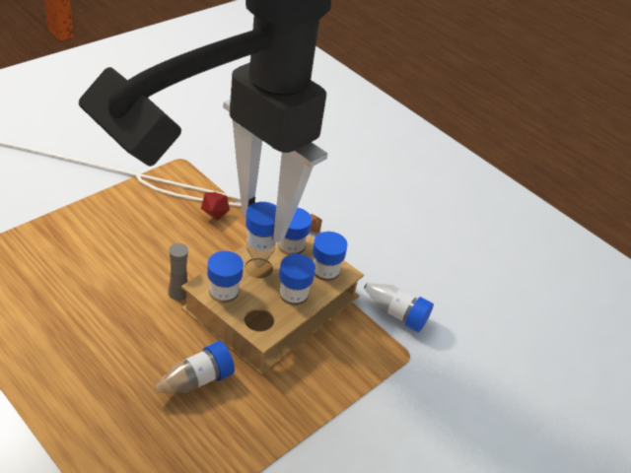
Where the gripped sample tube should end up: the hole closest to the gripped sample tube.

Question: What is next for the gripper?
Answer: It's lined up and straight, so slide it straight in.
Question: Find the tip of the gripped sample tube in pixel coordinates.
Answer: (259, 265)
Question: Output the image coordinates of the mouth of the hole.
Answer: (258, 268)
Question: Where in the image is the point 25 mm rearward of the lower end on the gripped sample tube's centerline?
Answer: (261, 243)
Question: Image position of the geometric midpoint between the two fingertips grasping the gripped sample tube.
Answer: (262, 228)
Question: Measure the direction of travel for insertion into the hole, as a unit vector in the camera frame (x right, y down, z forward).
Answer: [-0.12, 0.72, 0.68]
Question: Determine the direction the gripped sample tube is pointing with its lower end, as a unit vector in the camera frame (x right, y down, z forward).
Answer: [-0.12, 0.72, 0.68]
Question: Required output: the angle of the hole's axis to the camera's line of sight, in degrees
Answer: 44
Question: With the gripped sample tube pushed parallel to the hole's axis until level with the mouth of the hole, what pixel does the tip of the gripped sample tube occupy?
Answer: (258, 267)
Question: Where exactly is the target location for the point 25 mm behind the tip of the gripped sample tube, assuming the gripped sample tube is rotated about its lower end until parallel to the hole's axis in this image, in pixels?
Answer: (261, 243)
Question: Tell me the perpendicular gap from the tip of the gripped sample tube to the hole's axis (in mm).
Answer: 0
